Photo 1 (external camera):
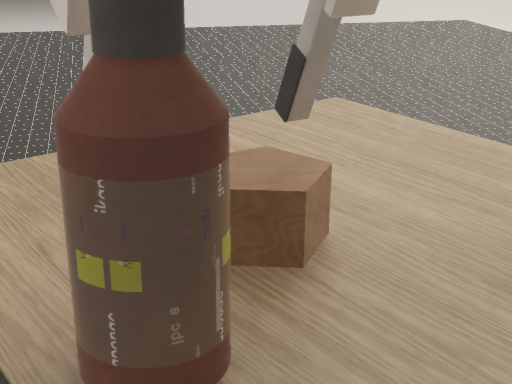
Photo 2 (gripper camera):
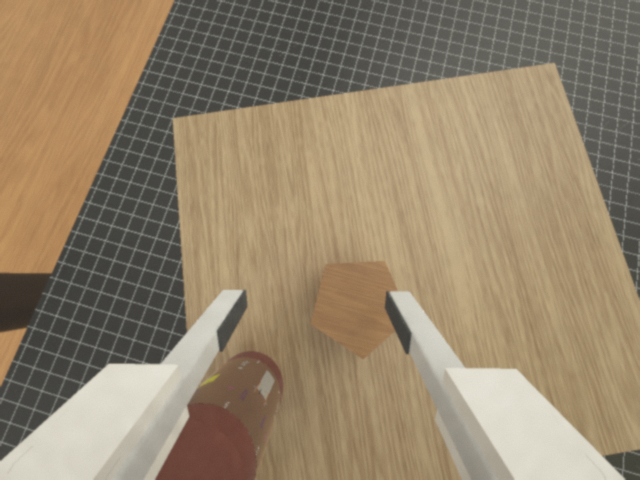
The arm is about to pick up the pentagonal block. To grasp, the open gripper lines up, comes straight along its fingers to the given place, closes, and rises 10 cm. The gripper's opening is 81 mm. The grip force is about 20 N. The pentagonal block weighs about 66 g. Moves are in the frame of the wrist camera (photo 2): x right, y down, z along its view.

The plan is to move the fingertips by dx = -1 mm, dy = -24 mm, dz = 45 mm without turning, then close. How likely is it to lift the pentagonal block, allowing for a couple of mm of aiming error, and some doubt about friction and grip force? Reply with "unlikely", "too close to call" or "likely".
unlikely
